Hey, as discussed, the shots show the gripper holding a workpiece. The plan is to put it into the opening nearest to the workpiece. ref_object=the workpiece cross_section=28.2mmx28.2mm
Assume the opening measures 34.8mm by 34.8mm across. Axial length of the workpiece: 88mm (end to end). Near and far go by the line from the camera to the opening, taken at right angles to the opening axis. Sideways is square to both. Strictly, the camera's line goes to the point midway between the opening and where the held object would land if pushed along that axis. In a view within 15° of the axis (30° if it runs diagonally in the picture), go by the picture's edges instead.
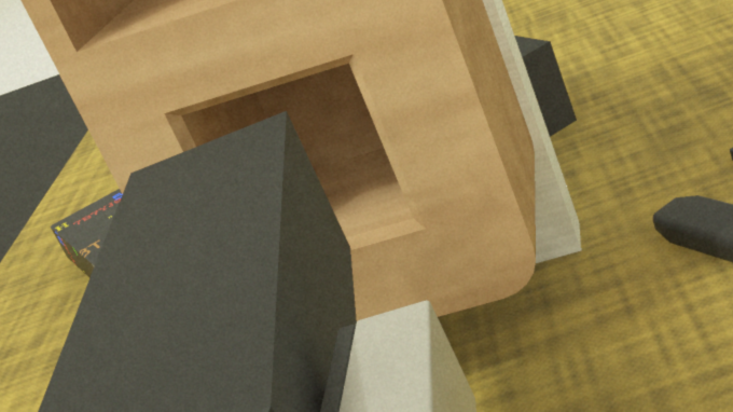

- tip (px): (244, 210)
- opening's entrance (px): (297, 172)
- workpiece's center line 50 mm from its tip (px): (224, 364)
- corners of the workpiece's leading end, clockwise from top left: (131, 172), (286, 110), (350, 246), (203, 305)
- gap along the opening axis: 22 mm
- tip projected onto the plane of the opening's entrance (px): (271, 156)
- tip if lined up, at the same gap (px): (273, 227)
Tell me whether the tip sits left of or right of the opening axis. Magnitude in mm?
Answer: left, 6 mm
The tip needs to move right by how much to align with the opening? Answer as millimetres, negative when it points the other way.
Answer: 6
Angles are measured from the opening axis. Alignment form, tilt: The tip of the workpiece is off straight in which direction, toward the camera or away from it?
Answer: The tip is off straight by 8° away from the camera.
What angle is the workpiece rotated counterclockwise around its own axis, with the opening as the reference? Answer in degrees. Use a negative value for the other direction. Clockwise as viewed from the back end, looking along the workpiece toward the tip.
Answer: 1
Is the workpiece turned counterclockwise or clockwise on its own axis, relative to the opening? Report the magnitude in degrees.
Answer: counterclockwise, 1°
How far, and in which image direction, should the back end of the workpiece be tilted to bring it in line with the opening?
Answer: 8° to the left
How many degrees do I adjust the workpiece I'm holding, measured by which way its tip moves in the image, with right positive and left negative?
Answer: 8°
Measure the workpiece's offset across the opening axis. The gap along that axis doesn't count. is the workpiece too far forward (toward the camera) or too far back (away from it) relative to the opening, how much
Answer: too far forward, 1 mm
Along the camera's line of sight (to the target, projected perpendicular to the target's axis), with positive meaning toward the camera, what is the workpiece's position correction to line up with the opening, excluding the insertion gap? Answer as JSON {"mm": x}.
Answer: {"mm": -1}
